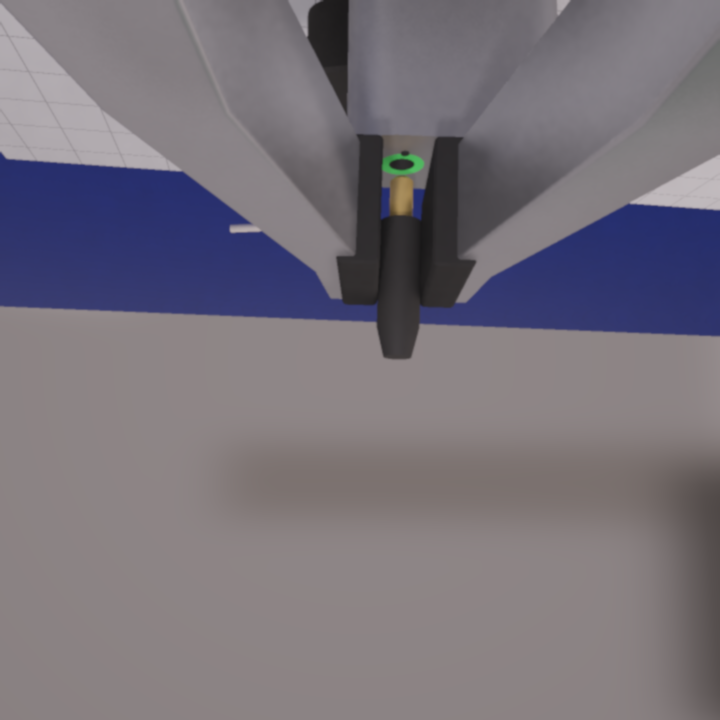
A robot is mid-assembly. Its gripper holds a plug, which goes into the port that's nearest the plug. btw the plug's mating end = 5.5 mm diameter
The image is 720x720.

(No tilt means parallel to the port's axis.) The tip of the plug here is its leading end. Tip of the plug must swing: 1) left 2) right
1
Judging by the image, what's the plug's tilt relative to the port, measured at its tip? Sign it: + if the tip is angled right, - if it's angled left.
1.5°
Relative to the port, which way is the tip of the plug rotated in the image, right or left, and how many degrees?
Right, 1.5 degrees
